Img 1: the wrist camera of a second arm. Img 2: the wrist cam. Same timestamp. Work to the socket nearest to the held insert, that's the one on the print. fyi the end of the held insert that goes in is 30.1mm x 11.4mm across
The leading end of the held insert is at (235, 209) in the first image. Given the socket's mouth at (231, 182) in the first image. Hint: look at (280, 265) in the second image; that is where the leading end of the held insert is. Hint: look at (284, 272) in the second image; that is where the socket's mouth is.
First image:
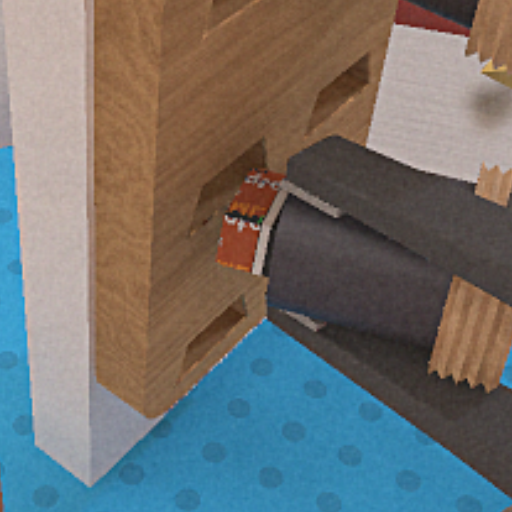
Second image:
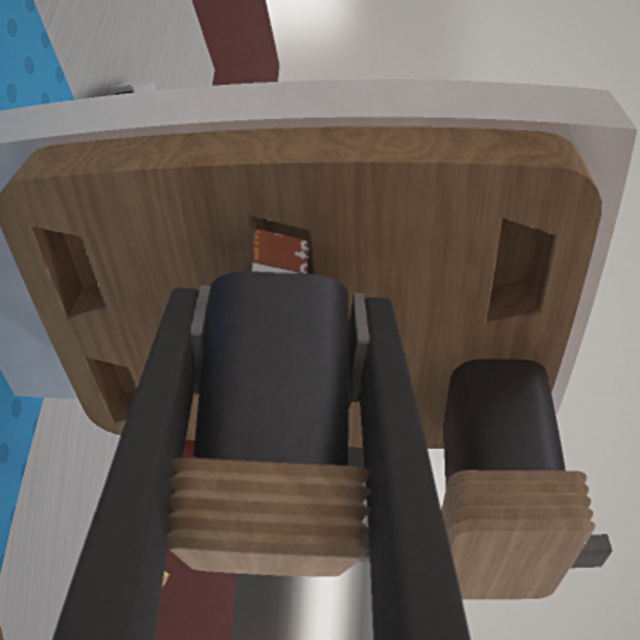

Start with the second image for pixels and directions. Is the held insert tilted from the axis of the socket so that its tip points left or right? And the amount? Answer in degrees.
6° left
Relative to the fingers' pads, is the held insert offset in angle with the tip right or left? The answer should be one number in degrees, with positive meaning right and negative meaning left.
0
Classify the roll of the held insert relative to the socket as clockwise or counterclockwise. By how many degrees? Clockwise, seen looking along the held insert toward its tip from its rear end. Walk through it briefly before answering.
Across its tip, its midline runs from (257, 264) to (304, 266)
Matched to the socket, that would run from (257, 266) to (303, 265)
So it's rolled about 8° clockwise
Answer: 8° clockwise
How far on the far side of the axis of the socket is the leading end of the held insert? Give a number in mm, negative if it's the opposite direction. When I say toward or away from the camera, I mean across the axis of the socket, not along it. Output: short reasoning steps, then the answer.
The second image: tip at (280, 265), socket at (284, 272)
The first image: tip at (235, 209), socket at (231, 182)
Let g be the gap along the axis, d the offset away from the second image's camera, and s the offset to the right in the second image
s ≈ -1.2 mm
In the second image it looks -1.3 mm out along the axis: 0.64 g + 0.77 d = -1.3
In the first image it looks 4.1 mm out along the axis: 0.91 g + 0.34 d - 0.22 s = 4.1
Solving: g = 7.0 mm, d = -7.5 mm
Answer: -7.5
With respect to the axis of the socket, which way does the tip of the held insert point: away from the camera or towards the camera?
Towards
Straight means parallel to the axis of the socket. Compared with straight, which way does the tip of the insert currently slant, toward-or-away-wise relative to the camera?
Toward the camera
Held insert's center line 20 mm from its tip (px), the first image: (316, 230)
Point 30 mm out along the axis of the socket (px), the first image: (332, 240)
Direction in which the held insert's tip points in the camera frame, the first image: [-0.94, -0.25, 0.25]
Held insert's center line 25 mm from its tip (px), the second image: (275, 364)
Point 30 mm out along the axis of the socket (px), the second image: (269, 359)
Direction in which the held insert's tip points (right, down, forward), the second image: [0.05, -0.91, 0.42]
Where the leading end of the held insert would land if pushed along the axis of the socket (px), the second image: (284, 248)
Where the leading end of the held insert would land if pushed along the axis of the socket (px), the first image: (213, 196)
